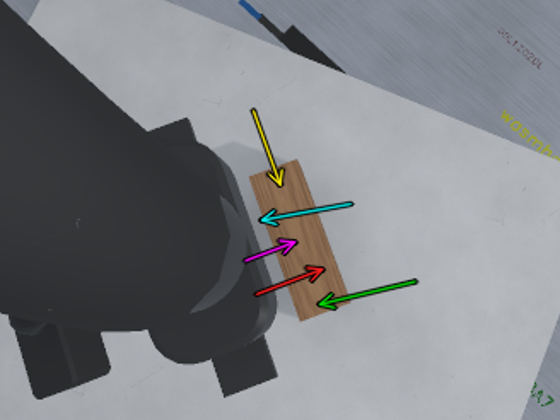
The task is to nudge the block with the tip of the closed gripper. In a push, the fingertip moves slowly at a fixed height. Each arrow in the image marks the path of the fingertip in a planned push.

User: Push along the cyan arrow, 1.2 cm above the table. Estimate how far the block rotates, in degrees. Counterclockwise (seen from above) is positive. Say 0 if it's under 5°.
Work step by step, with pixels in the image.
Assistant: The push goes from [351, 203] to [262, 220].
In the image, it goes mostly left.
The center of mass is at [300, 240].
The push's line passes above the center of mass.
Pushing left, above the center of mass, turns it counterclockwise.
Answer: 47
